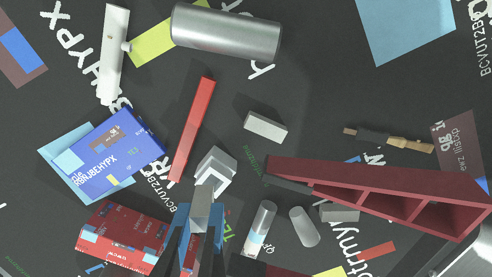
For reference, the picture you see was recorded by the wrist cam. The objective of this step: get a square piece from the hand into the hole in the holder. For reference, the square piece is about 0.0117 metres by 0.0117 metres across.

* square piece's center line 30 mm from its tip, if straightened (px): (197, 221)
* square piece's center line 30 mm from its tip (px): (200, 221)
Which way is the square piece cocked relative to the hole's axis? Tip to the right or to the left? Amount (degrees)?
left, 2.8°
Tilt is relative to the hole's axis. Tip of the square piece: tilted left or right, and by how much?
Left by 2.8°
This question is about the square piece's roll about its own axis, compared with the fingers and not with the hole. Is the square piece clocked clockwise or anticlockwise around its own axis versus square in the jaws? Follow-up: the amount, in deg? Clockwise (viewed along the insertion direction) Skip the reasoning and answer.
0.0°
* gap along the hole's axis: 18.5 mm
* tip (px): (205, 191)
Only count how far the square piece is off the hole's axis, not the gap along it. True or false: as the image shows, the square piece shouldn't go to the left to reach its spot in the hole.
True
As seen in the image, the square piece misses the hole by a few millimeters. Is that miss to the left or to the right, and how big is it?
To the left, 3.8 mm
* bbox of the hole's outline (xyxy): [201, 173, 224, 192]
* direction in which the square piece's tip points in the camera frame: [-0.04, -0.40, 0.92]
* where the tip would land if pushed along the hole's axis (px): (209, 177)
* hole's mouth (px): (212, 183)
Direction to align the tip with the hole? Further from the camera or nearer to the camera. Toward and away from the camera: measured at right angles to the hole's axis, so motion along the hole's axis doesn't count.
further
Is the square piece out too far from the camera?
No
